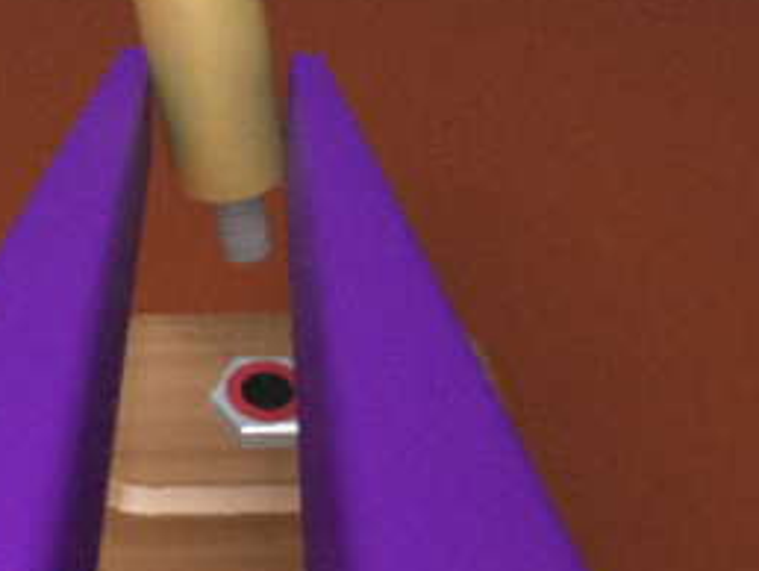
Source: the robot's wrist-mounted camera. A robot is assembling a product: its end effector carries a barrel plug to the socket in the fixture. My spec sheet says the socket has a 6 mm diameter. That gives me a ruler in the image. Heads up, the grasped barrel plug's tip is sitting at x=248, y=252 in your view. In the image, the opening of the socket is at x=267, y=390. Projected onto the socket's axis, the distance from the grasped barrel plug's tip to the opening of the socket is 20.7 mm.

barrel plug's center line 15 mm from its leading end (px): x=224, y=133
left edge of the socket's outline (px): x=240, y=388
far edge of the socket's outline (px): x=268, y=371
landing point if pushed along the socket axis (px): x=240, y=396
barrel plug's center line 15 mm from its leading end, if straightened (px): x=254, y=134
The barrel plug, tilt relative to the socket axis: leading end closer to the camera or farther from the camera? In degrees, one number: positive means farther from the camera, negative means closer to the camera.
-1
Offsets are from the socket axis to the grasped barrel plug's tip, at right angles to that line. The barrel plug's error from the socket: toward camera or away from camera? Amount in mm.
Toward camera, 1.2 mm.
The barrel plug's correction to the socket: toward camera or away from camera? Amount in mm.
Away from camera, 1.2 mm.
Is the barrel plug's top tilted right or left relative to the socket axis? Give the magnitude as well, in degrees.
12° left
